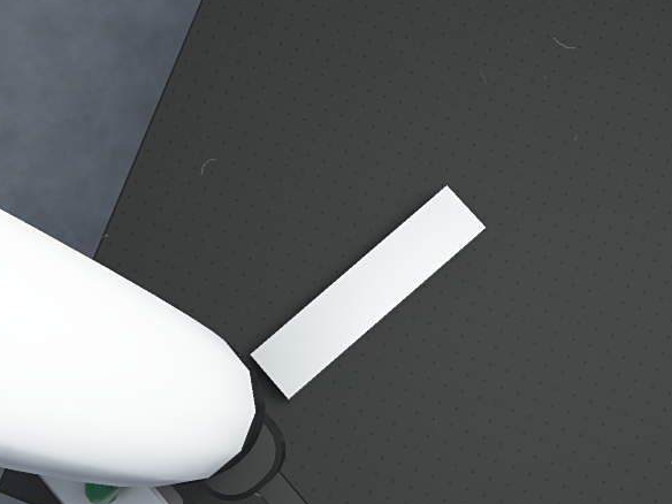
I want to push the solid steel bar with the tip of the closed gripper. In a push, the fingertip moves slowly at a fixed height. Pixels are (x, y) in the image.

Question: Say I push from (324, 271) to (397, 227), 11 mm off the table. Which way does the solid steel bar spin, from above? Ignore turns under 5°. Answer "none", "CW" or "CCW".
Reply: none
